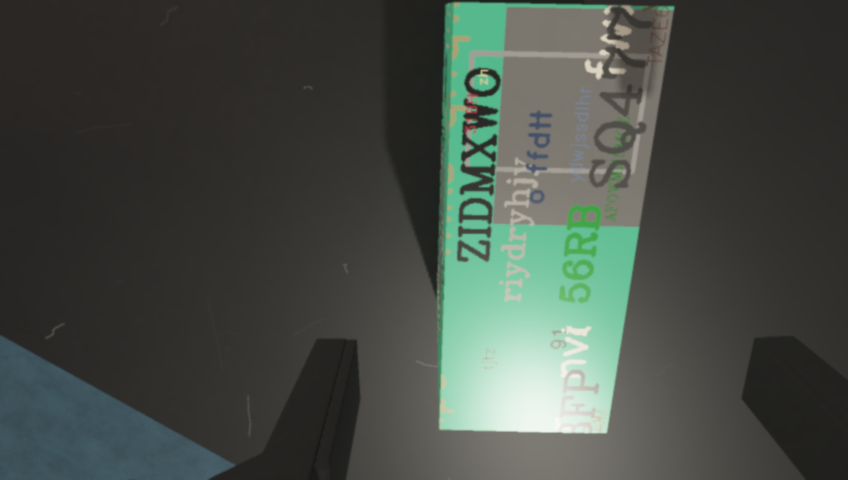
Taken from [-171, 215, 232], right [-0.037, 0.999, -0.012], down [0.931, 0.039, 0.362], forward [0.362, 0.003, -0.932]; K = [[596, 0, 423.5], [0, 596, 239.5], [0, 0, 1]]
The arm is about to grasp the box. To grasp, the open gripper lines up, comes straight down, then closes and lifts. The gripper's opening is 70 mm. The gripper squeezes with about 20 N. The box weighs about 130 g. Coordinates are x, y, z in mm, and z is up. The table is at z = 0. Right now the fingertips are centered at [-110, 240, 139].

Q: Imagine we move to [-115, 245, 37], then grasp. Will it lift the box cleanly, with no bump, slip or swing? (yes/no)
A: yes

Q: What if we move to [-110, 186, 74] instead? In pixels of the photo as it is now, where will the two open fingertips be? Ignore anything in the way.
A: [196, 232] and [443, 230]
